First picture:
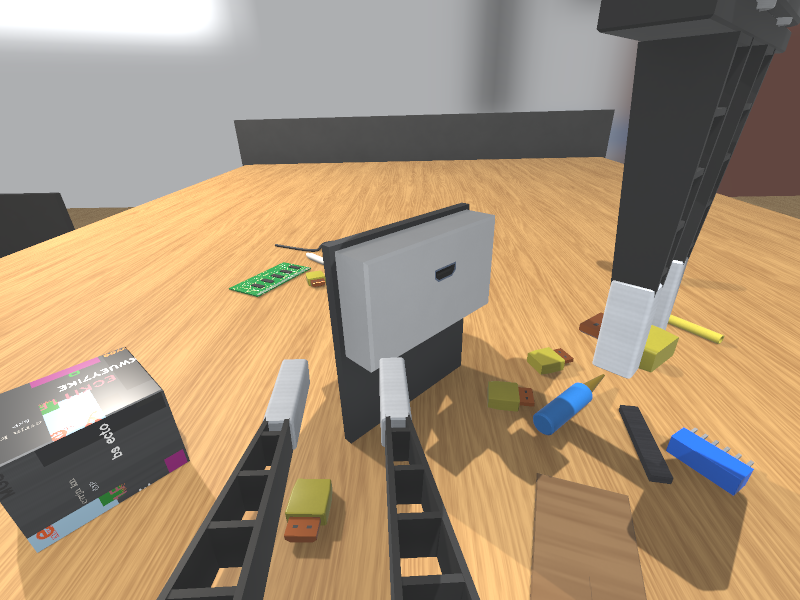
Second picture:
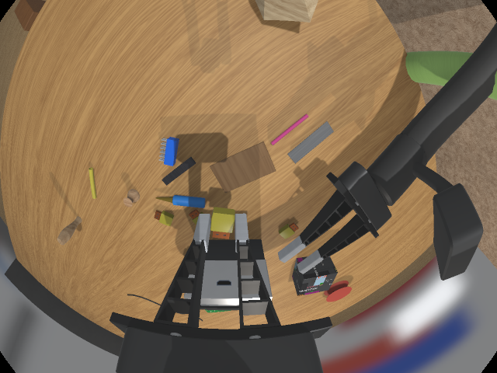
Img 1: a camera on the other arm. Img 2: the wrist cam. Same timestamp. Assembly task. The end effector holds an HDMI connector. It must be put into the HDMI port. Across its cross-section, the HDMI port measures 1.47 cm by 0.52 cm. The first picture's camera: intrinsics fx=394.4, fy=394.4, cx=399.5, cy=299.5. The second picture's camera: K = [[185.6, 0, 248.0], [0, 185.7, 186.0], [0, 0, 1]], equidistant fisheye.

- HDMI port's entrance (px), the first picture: [445, 272]
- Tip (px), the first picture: [589, 322]
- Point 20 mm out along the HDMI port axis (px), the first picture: [478, 283]
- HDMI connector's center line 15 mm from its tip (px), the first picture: [628, 339]
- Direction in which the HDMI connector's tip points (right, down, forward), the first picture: [-0.59, -0.35, 0.73]
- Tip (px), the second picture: [220, 236]
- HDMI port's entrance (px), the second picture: [224, 282]
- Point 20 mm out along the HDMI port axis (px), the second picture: [222, 272]
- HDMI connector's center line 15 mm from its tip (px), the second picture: [222, 223]
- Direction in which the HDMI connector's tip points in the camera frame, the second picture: [-0.18, 0.88, 0.45]
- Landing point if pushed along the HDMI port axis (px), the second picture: [225, 282]
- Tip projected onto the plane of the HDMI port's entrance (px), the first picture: [443, 273]

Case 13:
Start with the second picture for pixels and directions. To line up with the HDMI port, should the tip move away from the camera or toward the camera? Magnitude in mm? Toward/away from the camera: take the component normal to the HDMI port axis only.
0.1 mm toward

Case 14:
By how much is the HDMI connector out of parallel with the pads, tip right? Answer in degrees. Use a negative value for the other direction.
-9
